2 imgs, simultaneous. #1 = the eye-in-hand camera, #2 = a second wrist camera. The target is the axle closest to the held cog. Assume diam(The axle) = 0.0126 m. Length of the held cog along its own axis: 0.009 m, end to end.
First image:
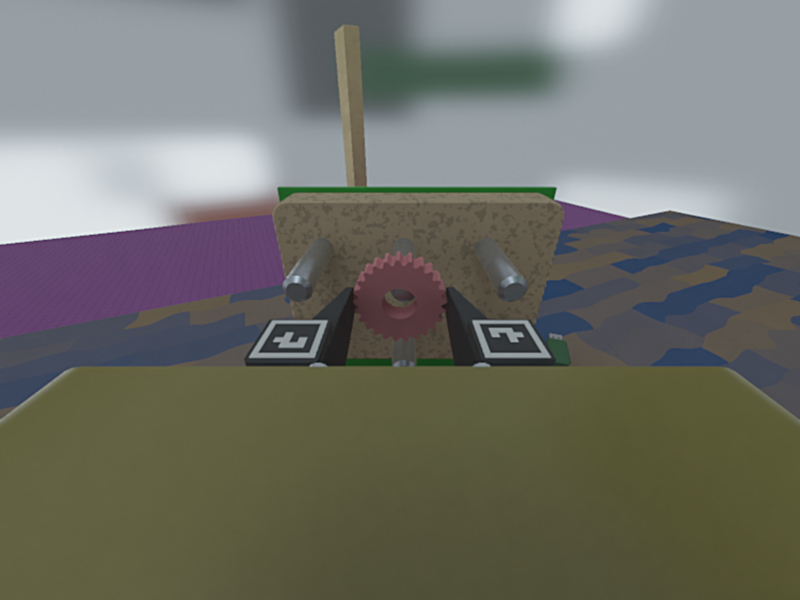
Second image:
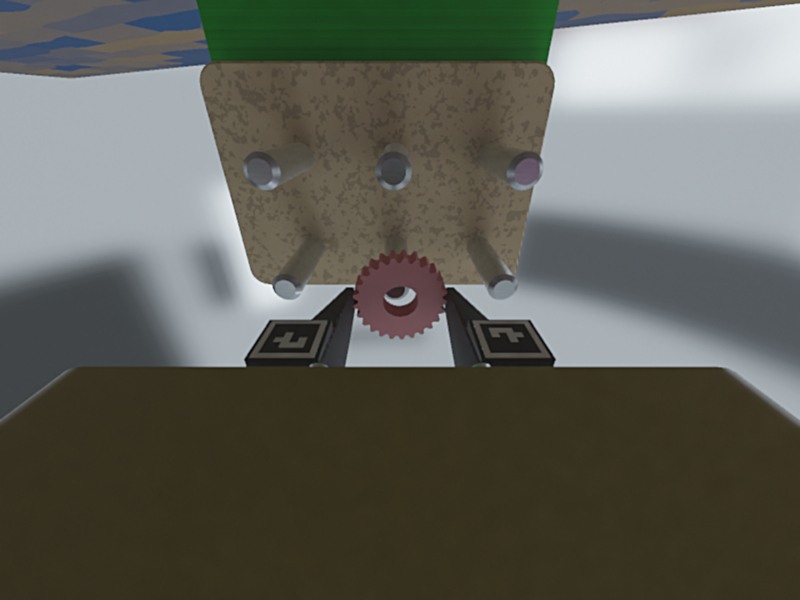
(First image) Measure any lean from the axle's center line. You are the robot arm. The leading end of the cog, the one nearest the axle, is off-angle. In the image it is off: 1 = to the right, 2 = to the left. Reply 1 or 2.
1

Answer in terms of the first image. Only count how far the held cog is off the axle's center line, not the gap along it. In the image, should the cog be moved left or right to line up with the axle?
Right

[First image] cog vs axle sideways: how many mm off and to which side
2.0 mm, left
